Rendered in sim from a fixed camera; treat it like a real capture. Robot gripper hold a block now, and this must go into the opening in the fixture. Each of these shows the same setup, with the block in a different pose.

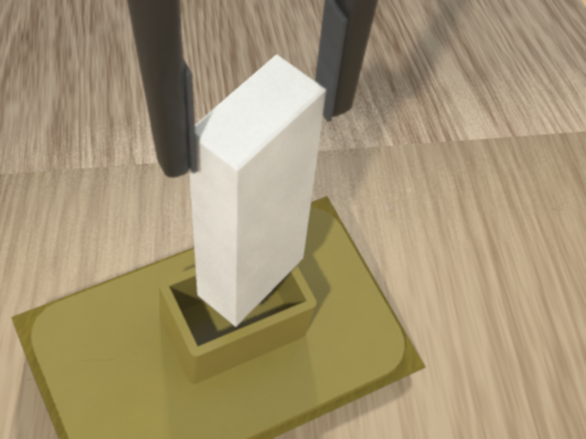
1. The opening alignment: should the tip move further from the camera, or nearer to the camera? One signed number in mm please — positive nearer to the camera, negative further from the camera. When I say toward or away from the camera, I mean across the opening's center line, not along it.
1.8
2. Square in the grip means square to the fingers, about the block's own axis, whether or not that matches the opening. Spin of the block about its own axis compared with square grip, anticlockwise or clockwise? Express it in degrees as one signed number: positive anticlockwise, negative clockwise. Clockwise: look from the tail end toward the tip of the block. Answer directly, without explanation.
23
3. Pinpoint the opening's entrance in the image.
(238, 293)
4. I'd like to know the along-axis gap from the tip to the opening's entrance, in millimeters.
8.9

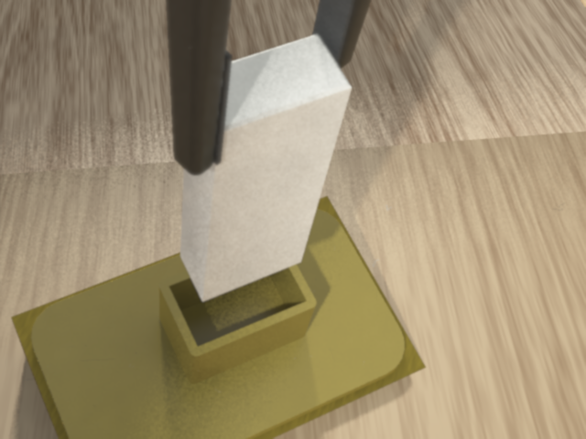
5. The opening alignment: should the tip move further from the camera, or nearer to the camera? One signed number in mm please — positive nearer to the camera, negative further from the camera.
-2.2
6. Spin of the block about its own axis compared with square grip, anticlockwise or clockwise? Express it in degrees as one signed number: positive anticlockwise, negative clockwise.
-18
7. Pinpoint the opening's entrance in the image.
(238, 293)
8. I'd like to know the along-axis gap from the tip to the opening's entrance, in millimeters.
27.3
